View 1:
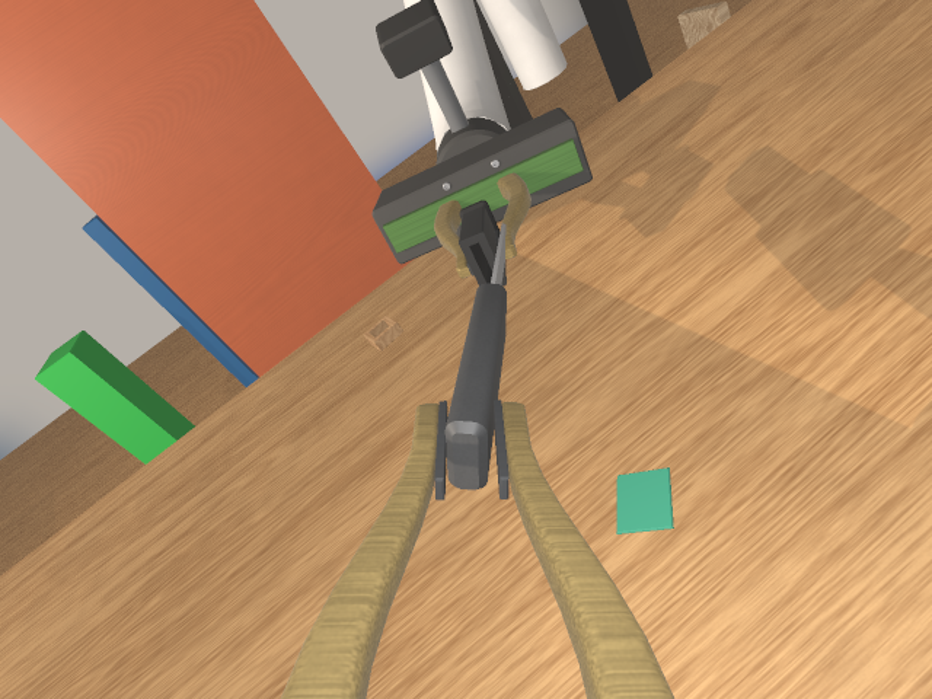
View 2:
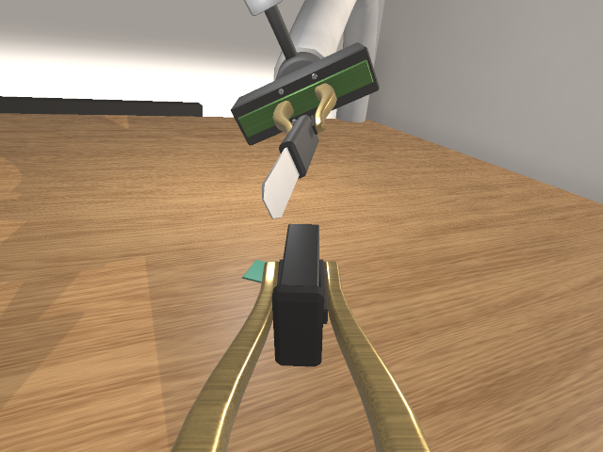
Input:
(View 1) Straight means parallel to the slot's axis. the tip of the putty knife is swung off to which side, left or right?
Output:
right
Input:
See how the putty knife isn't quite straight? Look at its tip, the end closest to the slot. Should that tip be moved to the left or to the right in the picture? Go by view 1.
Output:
Left
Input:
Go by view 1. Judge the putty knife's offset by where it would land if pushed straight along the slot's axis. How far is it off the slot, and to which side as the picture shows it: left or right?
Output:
10 mm to the right
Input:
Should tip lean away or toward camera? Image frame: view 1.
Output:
away
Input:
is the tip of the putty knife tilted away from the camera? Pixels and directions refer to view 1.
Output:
no
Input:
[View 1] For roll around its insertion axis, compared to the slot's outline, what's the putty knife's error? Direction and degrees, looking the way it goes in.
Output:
Clockwise 23°
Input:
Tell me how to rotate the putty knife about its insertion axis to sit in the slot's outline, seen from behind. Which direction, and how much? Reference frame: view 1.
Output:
Counterclockwise, 23 degrees
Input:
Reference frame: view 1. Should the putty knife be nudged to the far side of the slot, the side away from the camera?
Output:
Yes
